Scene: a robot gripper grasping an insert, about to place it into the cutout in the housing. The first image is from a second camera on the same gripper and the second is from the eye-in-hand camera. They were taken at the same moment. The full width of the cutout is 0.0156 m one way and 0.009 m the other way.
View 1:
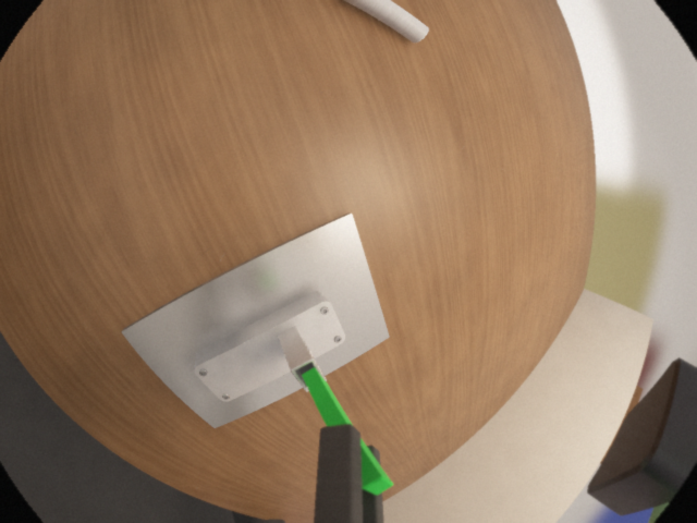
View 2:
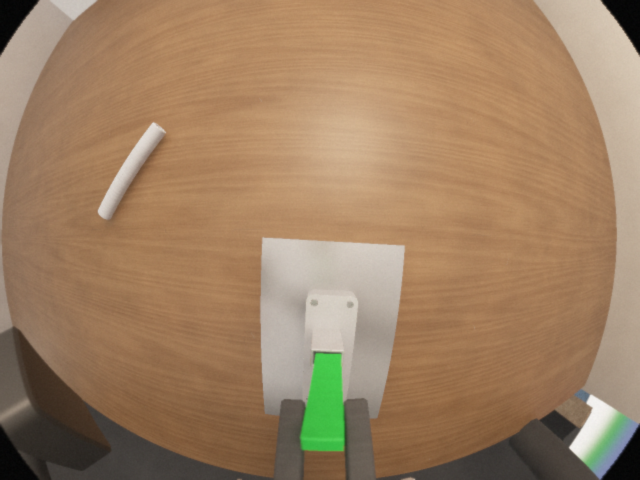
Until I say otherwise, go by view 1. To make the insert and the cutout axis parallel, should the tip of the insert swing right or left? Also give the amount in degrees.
0 degrees
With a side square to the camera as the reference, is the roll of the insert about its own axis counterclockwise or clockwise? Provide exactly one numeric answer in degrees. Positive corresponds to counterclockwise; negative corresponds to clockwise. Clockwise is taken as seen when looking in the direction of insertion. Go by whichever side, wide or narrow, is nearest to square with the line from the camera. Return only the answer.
9
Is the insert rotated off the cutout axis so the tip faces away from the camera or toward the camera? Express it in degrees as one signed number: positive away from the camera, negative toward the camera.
3
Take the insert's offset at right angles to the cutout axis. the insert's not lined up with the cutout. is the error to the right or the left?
to the right
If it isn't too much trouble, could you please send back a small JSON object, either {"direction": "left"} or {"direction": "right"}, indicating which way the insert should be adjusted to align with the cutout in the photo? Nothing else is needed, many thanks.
{"direction": "left"}
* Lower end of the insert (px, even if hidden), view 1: (314, 378)
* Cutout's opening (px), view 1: (309, 376)
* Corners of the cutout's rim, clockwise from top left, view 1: (294, 371), (311, 362), (323, 381), (308, 389)
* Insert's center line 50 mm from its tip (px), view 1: (361, 459)
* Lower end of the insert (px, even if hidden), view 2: (328, 358)
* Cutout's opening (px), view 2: (327, 359)
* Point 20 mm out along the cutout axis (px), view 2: (327, 378)
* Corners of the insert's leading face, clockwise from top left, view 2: (317, 354), (339, 354), (339, 363), (317, 362)
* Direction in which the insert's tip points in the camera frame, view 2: [0.06, -0.01, 1.00]
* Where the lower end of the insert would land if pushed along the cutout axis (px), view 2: (328, 356)
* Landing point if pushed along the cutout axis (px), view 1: (313, 375)
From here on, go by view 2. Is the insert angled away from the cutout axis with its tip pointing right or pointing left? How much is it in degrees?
Right, 3 degrees
